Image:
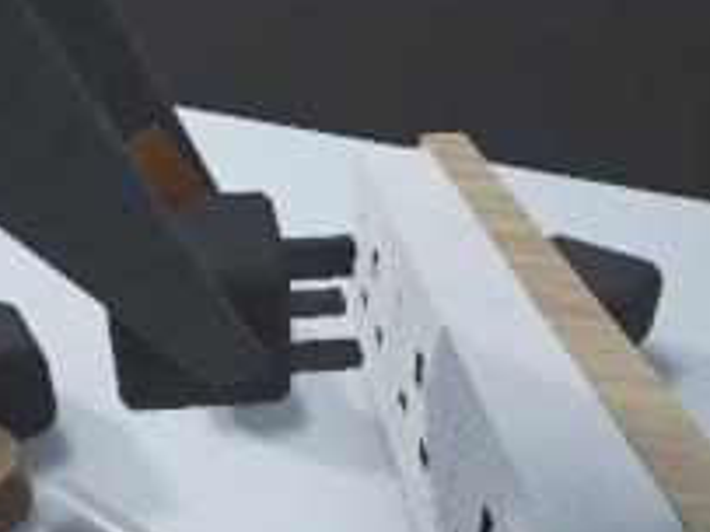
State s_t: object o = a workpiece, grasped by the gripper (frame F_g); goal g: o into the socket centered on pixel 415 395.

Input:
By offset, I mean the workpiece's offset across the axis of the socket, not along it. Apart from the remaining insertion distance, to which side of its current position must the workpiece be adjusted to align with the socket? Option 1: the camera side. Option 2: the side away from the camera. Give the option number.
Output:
2

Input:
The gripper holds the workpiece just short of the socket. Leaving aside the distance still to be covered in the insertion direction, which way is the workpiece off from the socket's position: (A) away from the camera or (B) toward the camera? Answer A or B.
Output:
B

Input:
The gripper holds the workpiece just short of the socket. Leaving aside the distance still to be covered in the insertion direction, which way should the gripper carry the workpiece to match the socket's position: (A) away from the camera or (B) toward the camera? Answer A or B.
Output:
A

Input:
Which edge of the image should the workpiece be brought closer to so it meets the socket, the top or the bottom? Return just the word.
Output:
bottom
